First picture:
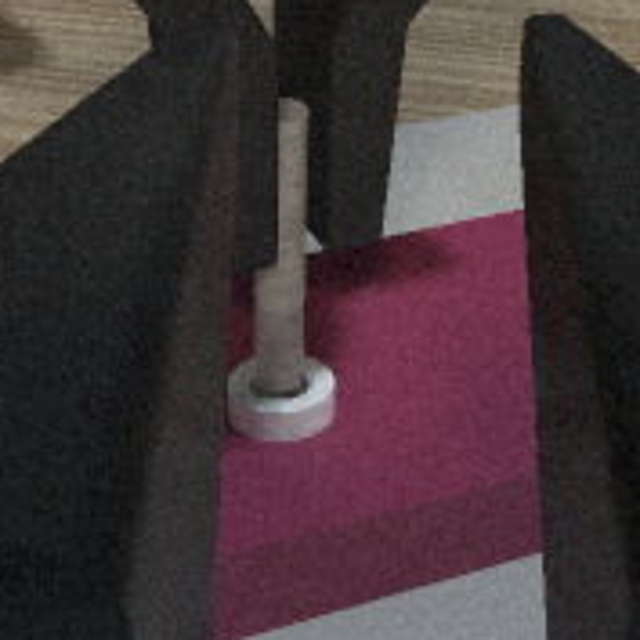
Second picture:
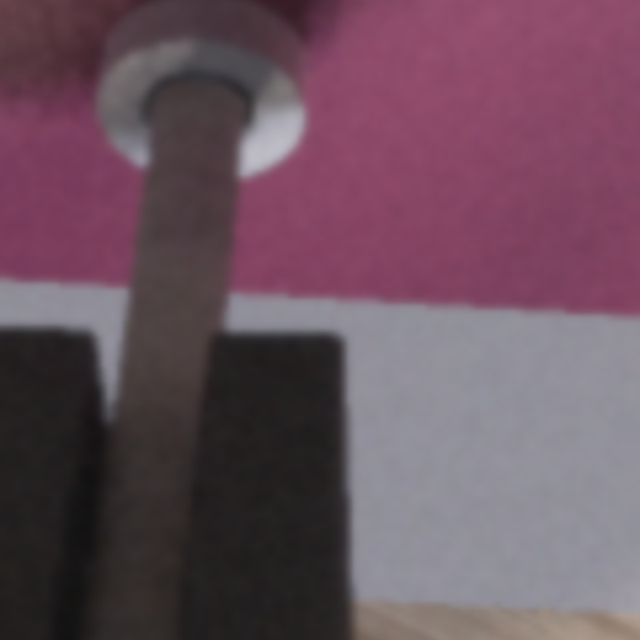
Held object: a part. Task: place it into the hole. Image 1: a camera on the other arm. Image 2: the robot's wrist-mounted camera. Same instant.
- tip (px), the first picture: (278, 376)
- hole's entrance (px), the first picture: (280, 382)
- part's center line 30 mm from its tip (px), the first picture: (281, 166)
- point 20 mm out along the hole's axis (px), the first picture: (276, 238)
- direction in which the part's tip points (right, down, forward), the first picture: [-0.04, 0.86, 0.51]
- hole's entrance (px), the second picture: (200, 112)
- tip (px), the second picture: (199, 110)
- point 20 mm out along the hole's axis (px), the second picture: (166, 387)
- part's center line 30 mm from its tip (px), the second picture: (145, 579)
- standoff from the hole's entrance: 0.4 mm
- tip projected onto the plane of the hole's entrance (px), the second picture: (200, 105)
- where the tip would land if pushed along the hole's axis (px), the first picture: (278, 379)
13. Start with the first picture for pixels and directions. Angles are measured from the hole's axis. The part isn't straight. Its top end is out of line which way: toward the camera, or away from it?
toward
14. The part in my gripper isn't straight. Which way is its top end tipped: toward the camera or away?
Toward the camera.
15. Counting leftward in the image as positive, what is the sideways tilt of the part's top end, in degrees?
-2°
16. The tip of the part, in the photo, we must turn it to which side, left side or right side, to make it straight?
right
